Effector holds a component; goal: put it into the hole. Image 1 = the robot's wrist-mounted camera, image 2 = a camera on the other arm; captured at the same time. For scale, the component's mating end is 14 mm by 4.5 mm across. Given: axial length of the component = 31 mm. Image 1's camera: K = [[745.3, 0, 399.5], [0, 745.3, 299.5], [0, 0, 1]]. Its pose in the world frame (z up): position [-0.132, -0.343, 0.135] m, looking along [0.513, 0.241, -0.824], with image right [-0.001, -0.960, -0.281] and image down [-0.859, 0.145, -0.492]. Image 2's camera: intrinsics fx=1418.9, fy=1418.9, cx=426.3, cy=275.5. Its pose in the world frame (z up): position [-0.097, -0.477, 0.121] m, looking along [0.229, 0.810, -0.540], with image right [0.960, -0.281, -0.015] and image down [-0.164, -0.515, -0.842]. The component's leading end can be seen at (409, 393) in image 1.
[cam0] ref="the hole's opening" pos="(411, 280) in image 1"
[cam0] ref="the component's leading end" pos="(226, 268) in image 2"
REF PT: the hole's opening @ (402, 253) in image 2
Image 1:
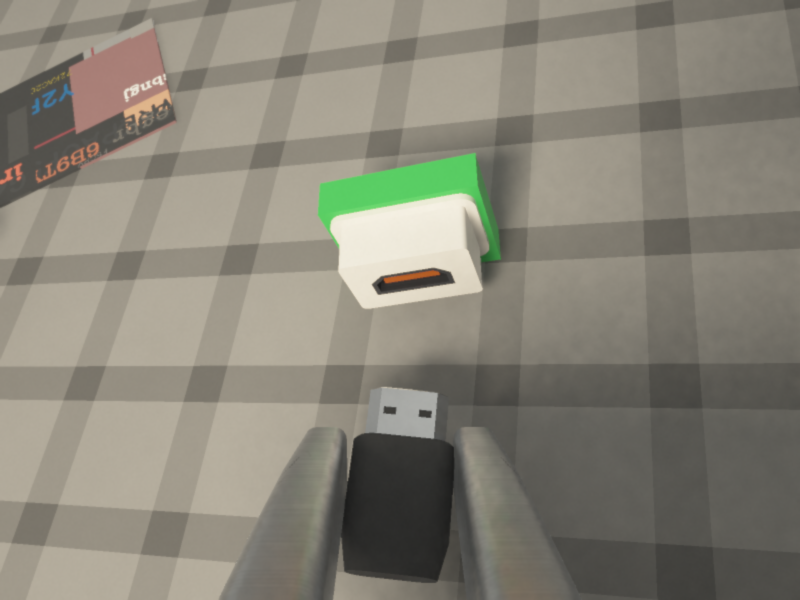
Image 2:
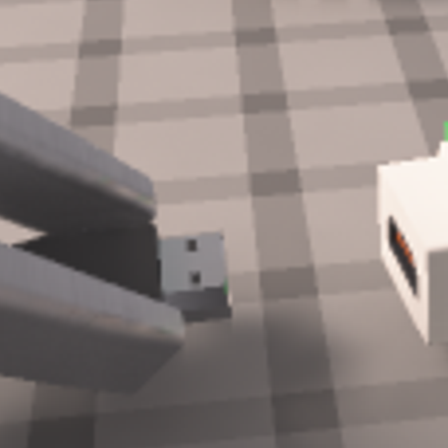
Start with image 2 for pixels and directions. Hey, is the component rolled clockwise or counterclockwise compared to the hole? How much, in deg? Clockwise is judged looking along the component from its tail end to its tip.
clockwise, 16°

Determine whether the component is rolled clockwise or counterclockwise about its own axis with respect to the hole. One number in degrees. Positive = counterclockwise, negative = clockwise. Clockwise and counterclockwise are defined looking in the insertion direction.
-16

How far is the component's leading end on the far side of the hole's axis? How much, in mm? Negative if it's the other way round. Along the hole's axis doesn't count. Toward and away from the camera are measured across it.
-1.1

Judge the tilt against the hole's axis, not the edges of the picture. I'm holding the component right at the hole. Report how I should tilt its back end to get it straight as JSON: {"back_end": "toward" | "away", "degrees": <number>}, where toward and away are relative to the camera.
{"back_end": "toward", "degrees": 7}

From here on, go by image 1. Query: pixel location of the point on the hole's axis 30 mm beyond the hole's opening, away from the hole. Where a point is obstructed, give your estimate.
(413, 423)

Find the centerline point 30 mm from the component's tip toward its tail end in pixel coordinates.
(391, 569)

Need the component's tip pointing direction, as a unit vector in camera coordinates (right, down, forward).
[0.10, -0.88, 0.46]

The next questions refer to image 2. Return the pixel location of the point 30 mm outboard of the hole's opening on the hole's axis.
(193, 287)

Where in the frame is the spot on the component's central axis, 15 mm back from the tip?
(116, 282)

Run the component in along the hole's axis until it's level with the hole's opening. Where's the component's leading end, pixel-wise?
(402, 240)

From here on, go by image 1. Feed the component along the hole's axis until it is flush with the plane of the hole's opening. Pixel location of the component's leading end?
(408, 274)

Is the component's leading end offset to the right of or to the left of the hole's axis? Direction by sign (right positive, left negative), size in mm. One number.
-0.6

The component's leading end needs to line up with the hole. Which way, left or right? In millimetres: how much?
right, 0.6 mm

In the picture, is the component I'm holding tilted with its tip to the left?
No
